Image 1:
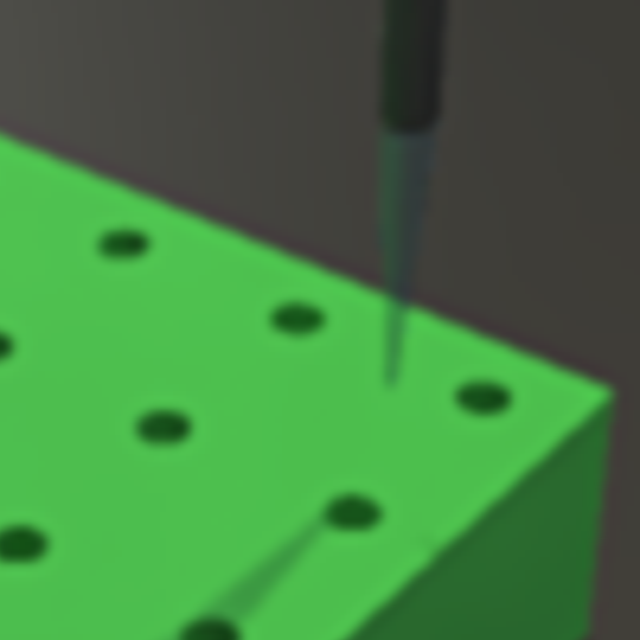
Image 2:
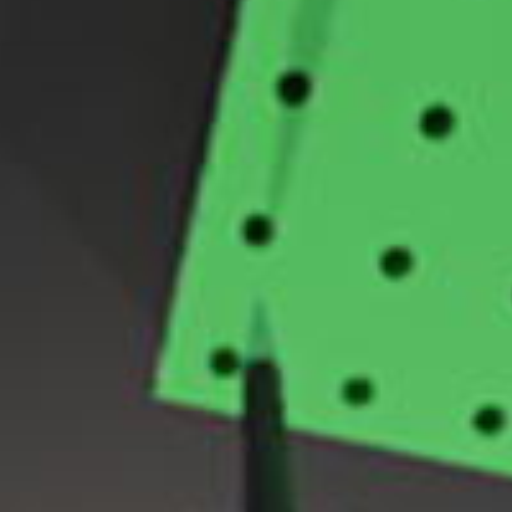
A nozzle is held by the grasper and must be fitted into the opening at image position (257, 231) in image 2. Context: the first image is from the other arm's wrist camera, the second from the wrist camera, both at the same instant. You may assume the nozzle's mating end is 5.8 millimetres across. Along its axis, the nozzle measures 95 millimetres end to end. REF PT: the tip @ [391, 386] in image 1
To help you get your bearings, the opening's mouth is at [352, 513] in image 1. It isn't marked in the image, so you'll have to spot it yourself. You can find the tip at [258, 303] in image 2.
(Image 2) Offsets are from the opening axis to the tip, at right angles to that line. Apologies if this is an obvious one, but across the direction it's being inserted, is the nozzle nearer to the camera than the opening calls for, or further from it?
further
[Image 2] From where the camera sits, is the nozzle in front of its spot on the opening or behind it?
behind
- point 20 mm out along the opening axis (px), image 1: [358, 359]
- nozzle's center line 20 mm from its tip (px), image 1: [401, 225]
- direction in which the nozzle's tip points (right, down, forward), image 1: [0.00, 0.73, 0.68]
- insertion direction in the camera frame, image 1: [0.02, 0.72, 0.70]
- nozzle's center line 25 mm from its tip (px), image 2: [261, 356]
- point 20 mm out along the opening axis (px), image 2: [260, 261]
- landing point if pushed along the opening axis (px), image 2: [257, 287]
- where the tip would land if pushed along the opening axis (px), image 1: [387, 458]
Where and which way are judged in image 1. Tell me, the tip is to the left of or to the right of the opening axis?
right
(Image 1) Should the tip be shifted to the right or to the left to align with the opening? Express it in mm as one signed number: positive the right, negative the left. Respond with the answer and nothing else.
-4
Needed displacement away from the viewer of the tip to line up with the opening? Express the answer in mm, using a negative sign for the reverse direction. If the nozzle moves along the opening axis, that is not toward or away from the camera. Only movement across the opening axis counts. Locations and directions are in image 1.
-10
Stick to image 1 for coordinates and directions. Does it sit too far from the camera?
Yes.
